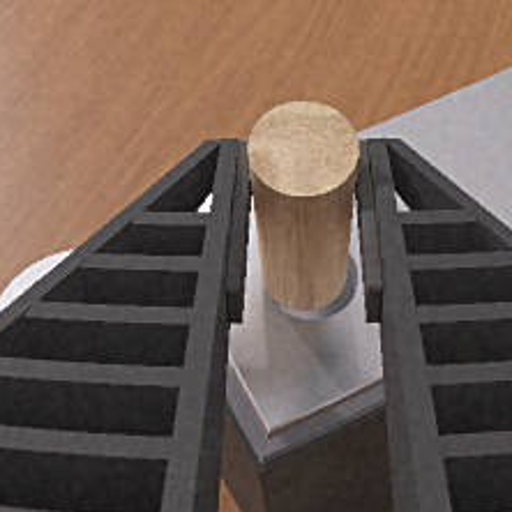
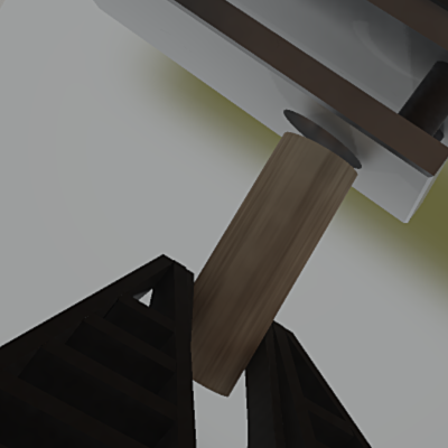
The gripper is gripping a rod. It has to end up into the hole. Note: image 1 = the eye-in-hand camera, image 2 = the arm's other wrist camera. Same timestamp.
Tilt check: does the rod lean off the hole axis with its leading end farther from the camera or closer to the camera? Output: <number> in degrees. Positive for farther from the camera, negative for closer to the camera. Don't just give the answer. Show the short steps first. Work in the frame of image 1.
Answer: Leading end at (304, 271)
30 mm back along its center line: (303, 166)
If it were straight, that would be at (329, 153)
The difference has a component of 16.6 px closer to the camera
At about 7.63 px/mm, that's 16.6 / 7.63 = 2.2 mm
Its rear end leans asin(2.2 / 30) = 4° that way, so its leading end points farther from the camera
Answer: 4
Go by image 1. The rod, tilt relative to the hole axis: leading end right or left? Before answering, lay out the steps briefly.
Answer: Leading end at (304, 271)
30 mm back along its center line: (303, 166)
If it were straight, that would be at (329, 153)
The difference has a component of 22.7 px left
At about 9.16 px/mm, that's 22.7 / 9.16 = 2.5 mm
Its rear end leans asin(2.5 / 30) = 5° that way, so its leading end points right
Answer: right
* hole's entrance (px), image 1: (310, 275)
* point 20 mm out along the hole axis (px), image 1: (327, 205)
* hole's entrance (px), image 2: (321, 139)
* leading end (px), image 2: (320, 154)
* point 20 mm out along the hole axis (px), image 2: (234, 255)
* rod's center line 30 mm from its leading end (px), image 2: (207, 344)
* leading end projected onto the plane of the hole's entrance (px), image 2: (328, 144)
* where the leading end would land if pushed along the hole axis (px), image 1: (302, 276)
